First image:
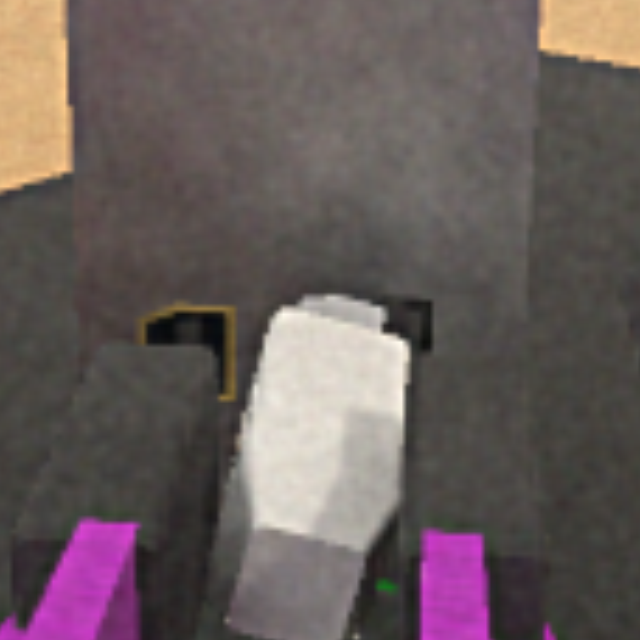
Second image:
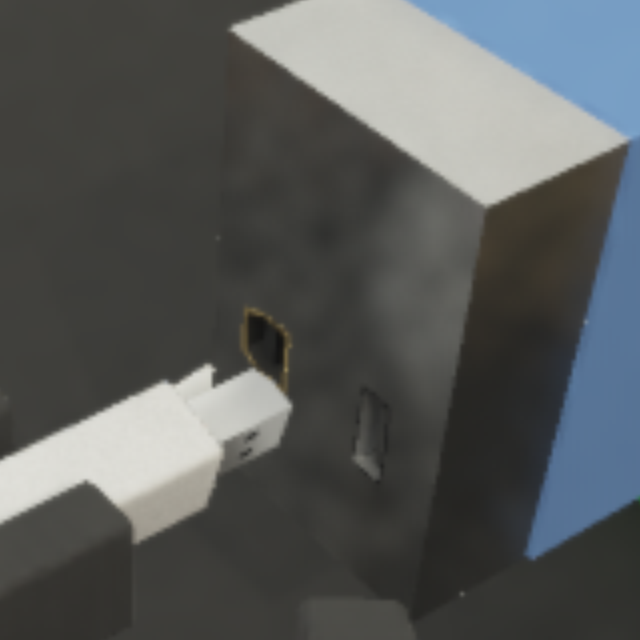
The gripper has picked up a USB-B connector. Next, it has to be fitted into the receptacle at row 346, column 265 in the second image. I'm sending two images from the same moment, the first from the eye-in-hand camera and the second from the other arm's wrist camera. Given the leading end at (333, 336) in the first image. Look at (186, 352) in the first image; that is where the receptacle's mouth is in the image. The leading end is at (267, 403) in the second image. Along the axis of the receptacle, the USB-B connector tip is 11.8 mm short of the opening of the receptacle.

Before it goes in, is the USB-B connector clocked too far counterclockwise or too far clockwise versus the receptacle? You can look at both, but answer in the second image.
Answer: clockwise

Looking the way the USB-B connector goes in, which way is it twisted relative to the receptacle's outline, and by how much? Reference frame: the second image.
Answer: Clockwise, 14°

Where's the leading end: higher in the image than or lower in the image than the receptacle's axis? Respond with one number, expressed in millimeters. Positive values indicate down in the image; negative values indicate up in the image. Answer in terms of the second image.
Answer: 6.6

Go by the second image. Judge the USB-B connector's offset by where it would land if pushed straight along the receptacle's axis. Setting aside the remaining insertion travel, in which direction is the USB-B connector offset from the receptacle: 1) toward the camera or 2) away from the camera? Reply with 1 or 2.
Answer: 1

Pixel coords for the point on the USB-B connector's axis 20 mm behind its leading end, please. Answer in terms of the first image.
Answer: (320, 426)

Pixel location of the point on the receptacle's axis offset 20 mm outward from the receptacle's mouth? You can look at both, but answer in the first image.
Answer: (156, 435)

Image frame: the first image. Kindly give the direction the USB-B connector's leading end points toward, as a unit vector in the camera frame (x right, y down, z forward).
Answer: [0.01, -0.39, 0.92]

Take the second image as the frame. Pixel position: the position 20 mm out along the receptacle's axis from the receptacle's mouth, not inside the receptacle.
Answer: (139, 405)

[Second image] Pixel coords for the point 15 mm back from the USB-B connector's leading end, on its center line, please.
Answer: (167, 454)

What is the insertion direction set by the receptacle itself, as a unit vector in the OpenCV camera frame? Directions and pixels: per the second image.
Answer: [0.82, -0.43, 0.38]

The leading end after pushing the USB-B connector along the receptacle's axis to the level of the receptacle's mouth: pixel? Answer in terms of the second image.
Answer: (344, 366)

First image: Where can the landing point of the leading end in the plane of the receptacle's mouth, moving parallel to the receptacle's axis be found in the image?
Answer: (341, 292)
